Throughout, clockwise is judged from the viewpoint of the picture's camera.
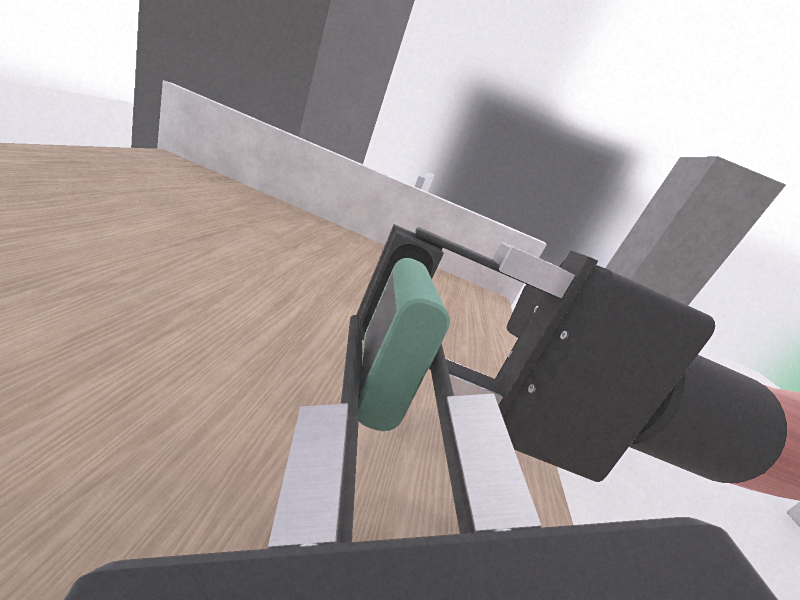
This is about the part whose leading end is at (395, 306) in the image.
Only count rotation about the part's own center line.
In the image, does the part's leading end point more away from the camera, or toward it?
away

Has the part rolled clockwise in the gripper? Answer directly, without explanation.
yes
